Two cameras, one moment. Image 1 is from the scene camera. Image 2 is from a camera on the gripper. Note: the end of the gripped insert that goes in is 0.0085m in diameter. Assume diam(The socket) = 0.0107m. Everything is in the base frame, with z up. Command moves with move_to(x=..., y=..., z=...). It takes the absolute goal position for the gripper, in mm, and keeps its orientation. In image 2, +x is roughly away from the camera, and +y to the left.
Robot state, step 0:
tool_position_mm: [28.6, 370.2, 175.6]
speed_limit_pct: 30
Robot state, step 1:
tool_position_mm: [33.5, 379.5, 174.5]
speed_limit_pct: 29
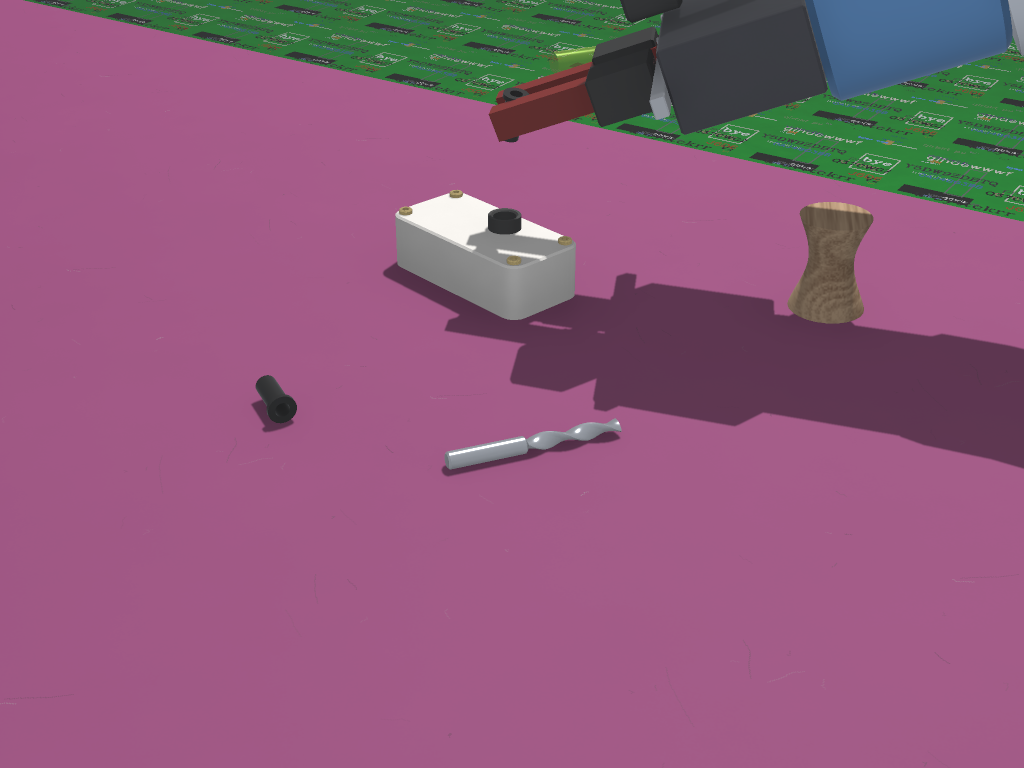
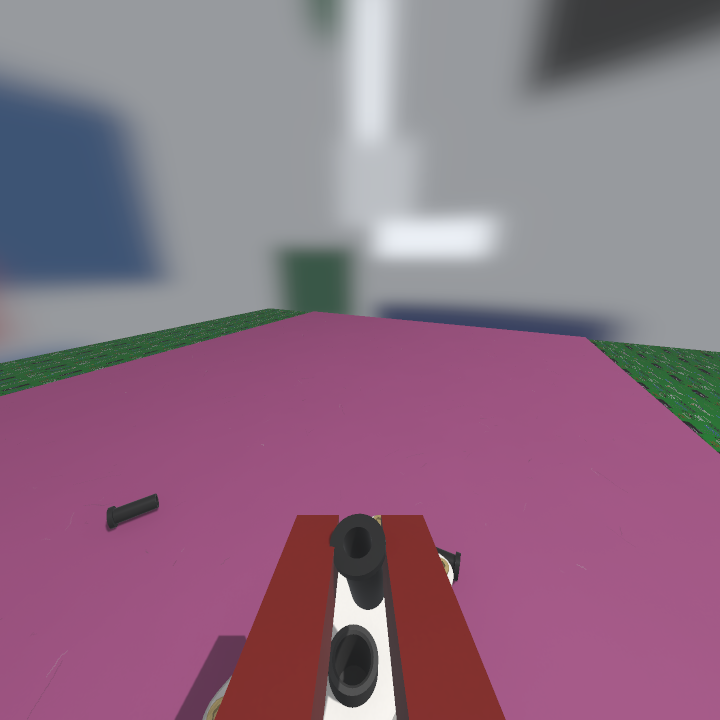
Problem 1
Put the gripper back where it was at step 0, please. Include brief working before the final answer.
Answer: Now at [33.5, 379.5, 174.5]
Move by [-4.9, -9.3, 1.1]
x: 33.5 - 4.9 = 28.6
y: 379.5 - 9.3 = 370.2
z: 174.5 + 1.1 = 175.6
So: move_to(x=28.6, y=370.2, z=175.6)
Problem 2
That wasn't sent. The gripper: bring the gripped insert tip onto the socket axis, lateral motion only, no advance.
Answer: move_to(x=34.5, y=383.6, z=174.5)
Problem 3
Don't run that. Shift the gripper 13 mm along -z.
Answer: move_to(x=33.5, y=379.5, z=161.5)
